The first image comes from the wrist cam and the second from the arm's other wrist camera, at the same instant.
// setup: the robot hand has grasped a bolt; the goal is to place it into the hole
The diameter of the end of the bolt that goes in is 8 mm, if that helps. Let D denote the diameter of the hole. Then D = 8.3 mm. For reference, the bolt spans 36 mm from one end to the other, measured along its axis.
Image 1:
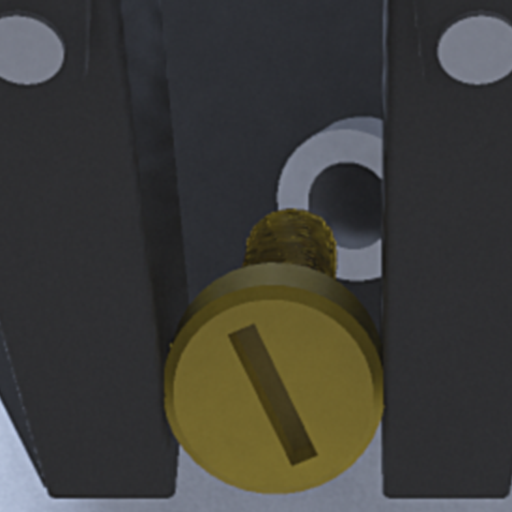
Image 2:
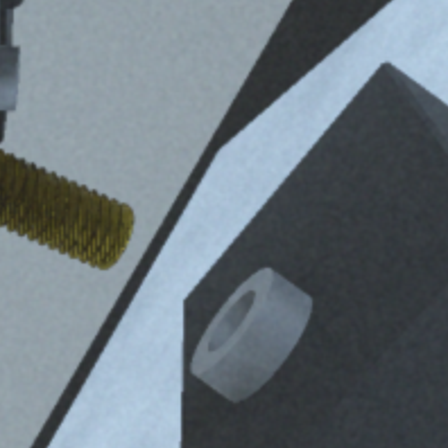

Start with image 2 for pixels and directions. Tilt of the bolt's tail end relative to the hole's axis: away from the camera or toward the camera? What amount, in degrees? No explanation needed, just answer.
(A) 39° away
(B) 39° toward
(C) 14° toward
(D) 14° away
C
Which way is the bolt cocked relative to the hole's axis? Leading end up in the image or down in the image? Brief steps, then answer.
Leading end at (116,238)
10 mm back along its center line: (36,203)
If it were straight, that would be at (42,185)
The difference has a component of 18.4 px down in the image
At about 9.27 px/mm, that's 18.4 / 9.27 = 2.0 mm
Its tail end leans asin(2.0 / 10) = 12° that way, so its leading end points up in the image
So: Up
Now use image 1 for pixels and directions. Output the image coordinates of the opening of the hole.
(349,205)
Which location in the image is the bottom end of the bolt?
(292,251)
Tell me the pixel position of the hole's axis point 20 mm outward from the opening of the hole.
(273,266)
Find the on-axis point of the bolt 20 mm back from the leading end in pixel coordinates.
(282,324)
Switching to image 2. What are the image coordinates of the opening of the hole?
(231,320)
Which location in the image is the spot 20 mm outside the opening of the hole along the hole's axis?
(83,214)
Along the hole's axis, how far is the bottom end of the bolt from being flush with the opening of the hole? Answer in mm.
15.5 mm
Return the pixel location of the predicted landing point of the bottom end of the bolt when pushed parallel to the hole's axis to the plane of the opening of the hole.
(231,320)
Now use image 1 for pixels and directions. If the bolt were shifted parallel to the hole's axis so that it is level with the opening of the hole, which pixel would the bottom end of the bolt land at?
(349,206)
